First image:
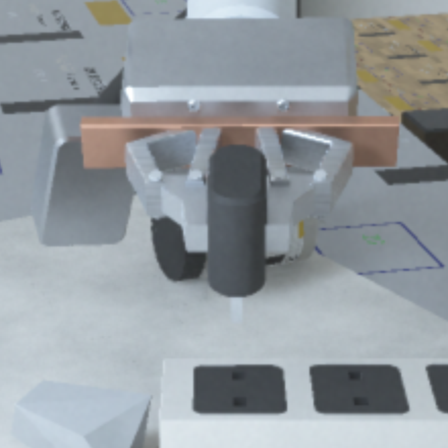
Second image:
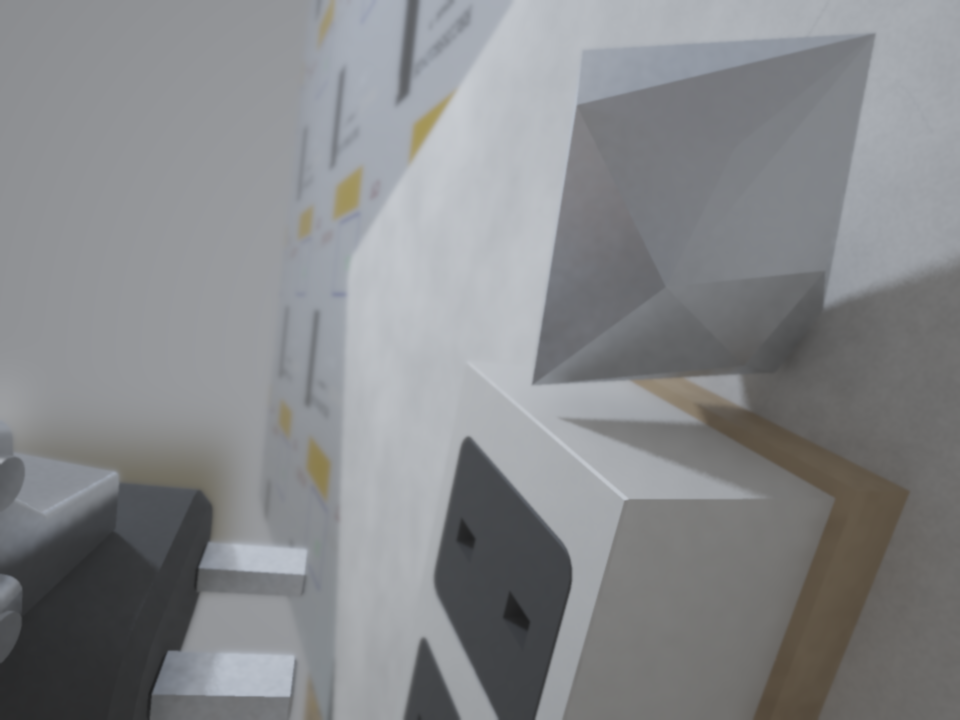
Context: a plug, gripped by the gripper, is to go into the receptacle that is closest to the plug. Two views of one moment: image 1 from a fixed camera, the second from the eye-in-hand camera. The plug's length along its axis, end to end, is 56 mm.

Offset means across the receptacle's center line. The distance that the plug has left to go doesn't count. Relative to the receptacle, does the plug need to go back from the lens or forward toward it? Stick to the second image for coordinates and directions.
Back from the lens, 7 mm.
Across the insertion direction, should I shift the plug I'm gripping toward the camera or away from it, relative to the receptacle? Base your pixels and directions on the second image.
I should shift it away from the camera.
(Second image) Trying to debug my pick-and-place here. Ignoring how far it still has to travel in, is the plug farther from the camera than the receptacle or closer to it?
Closer
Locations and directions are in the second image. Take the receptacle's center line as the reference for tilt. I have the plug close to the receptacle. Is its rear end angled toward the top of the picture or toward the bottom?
Top
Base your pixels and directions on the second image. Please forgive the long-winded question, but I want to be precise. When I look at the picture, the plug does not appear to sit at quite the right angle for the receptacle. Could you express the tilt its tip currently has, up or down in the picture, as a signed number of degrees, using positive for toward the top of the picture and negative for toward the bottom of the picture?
-7°
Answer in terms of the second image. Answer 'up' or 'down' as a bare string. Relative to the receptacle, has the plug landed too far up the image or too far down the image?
down
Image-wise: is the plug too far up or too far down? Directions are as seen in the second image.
Too far down
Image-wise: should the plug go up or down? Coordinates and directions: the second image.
Up
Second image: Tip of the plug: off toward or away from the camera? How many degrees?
Toward, 8°
